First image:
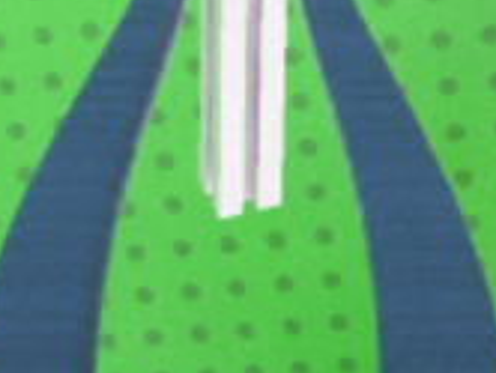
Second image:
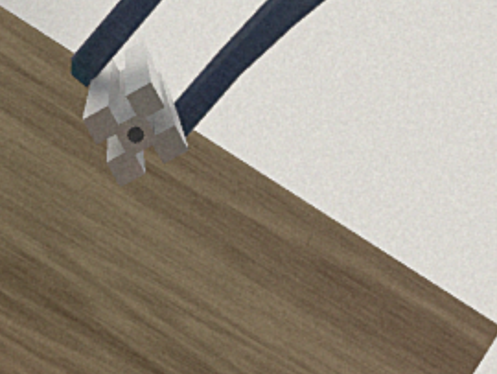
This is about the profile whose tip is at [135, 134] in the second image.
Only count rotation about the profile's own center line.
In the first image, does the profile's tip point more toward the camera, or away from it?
Away
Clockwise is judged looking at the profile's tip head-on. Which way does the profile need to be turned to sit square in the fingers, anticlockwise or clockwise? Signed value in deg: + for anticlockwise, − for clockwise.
21
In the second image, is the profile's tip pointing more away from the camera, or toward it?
Toward
